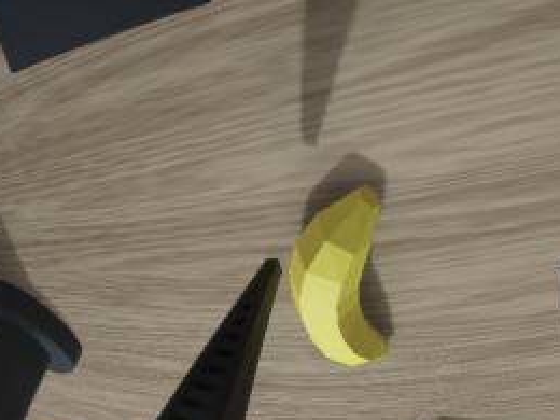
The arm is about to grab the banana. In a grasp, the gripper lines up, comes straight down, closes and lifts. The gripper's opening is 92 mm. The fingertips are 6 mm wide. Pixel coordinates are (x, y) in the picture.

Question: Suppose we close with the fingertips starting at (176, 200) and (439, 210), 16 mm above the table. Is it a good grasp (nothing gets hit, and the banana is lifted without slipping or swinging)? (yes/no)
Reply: no
